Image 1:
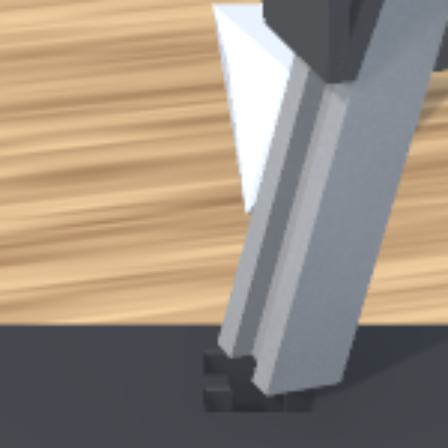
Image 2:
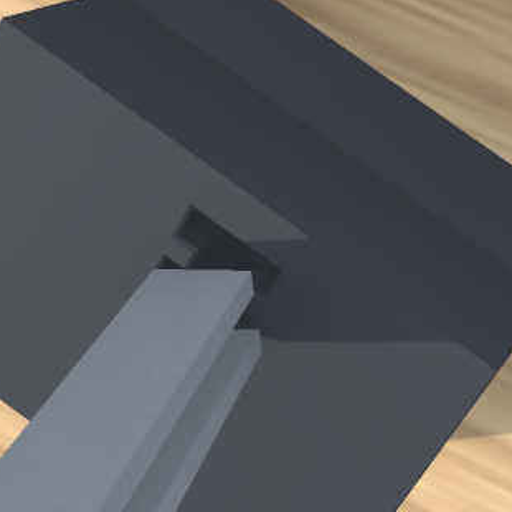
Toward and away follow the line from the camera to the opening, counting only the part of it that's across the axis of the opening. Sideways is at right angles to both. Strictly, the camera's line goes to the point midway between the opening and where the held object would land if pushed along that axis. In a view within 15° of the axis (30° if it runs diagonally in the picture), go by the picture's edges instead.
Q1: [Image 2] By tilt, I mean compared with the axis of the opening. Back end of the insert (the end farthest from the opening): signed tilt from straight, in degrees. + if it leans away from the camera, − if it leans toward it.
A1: -4°
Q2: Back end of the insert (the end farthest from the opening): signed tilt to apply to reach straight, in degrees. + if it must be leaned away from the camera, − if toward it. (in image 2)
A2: 4°
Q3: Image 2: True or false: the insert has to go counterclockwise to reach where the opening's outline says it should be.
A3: False.
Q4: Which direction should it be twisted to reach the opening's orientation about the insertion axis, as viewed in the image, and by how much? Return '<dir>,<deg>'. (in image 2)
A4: clockwise,32
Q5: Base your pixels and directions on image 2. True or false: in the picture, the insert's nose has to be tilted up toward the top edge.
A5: False
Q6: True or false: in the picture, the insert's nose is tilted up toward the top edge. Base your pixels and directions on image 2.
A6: True
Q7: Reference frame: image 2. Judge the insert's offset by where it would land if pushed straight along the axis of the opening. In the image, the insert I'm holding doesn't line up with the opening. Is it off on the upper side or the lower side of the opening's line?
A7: lower
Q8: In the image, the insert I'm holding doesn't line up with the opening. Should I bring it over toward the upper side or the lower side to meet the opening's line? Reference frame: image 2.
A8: upper
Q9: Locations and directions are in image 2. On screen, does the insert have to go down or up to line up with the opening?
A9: Up
